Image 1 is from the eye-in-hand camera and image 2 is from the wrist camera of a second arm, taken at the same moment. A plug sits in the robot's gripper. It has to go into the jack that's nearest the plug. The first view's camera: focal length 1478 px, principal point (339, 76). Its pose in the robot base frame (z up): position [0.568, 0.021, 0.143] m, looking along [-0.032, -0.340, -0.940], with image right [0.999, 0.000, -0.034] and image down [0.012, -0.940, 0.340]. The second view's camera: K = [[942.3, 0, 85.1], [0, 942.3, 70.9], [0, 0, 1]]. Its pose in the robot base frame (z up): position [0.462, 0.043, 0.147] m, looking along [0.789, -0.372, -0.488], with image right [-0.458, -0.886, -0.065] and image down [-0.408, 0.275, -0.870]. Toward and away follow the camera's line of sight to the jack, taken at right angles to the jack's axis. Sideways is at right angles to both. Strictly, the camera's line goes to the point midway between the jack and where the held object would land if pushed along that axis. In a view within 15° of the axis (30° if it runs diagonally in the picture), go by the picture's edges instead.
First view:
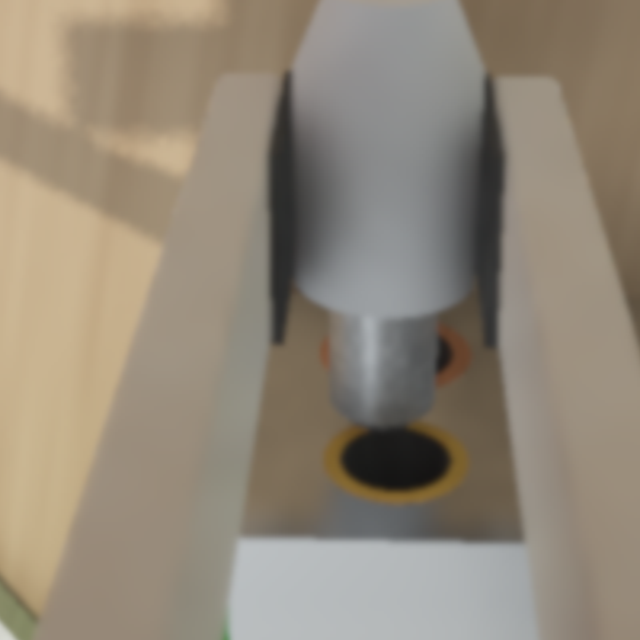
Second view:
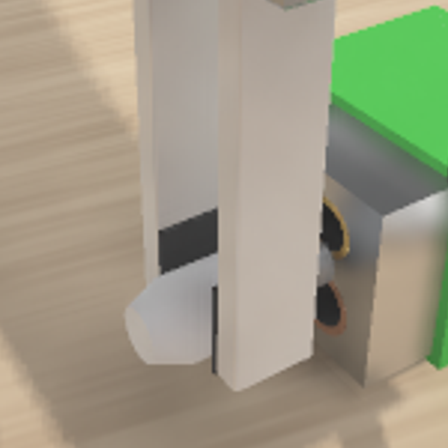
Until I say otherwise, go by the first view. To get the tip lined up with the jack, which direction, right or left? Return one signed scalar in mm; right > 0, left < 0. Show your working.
Tip at (381, 410), jack at (395, 459)
Gap along the axis ≈ 1.3 mm
Pushed straight in, it lands at (381, 423)
Its miss has a component of 14.7 px left
Scale that way ≈ 11.15 px/mm
Offset = 14.7 / 11.15 = 1.3 mm
=> 1.3

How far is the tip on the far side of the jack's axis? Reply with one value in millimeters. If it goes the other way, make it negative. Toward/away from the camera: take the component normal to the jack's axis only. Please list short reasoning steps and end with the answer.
The first view: tip at (381, 410), jack at (395, 459)
The second view: tip at (323, 255), jack at (326, 226)
Let g be the gap along the axis, d the offset away from the first view's camera, and s the offset to the right in the first view
s ≈ -1.3 mm
In the first view it looks 4.3 mm out along the axis: 0.83 g + 0.56 d = 4.3
In the second view it looks 4.8 mm across the axis (down is positive): 0.68 d - 0.73 s = 4.8
Solving: g = 1.4 mm, d = 5.7 mm
=> 5.7

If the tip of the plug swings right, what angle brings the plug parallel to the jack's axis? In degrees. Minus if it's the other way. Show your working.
Tip at (381, 410)
30 mm back along its center line: (387, 103)
If it were straight, that would be at (385, 103)
The difference has a component of 2.5 px right
At about 11.87 px/mm, that's 2.5 / 11.87 = 0.2 mm
Its tail end leans asin(0.2 / 30) = 0° that way
=> 0
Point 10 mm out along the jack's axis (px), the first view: (397, 359)
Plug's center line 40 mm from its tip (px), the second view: (139, 335)
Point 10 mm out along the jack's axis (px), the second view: (283, 244)
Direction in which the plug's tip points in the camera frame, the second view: [0.89, -0.27, 0.37]
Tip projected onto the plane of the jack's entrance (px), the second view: (328, 253)
